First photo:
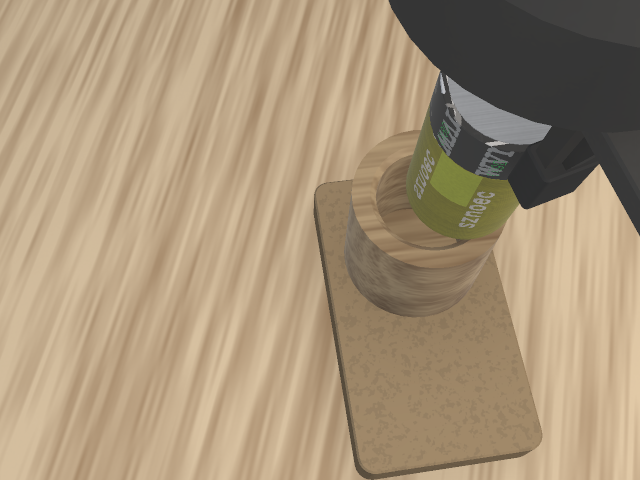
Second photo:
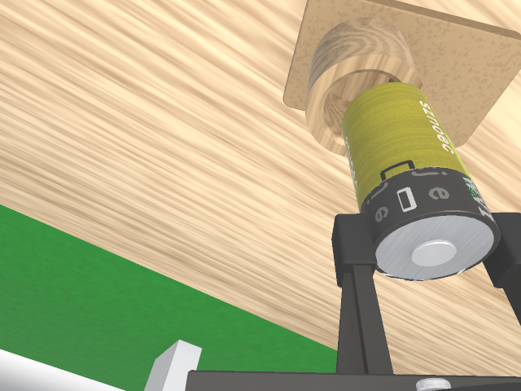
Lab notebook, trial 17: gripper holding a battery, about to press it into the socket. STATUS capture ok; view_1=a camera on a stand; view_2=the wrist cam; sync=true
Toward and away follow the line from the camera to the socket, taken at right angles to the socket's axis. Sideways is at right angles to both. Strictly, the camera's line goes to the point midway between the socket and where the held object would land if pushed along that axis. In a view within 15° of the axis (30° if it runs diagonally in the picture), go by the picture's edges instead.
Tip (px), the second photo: (384, 120)
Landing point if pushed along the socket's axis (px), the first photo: (452, 208)
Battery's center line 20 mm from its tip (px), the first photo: (475, 159)
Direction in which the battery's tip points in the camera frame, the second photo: [0.03, -0.73, 0.68]
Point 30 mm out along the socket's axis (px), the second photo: (367, 153)
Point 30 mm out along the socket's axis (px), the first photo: (447, 143)
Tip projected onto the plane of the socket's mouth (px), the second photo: (381, 102)
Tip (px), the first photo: (461, 187)
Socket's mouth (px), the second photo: (363, 112)

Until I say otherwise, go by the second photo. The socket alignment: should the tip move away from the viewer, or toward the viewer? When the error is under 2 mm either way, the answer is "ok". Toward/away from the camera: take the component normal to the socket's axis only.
Away

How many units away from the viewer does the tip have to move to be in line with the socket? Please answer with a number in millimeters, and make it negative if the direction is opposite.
2.5
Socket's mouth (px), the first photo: (430, 195)

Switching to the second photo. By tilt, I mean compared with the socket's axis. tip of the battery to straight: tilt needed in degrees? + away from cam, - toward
+5°

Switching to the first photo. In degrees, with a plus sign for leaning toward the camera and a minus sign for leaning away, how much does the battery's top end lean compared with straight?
+7°
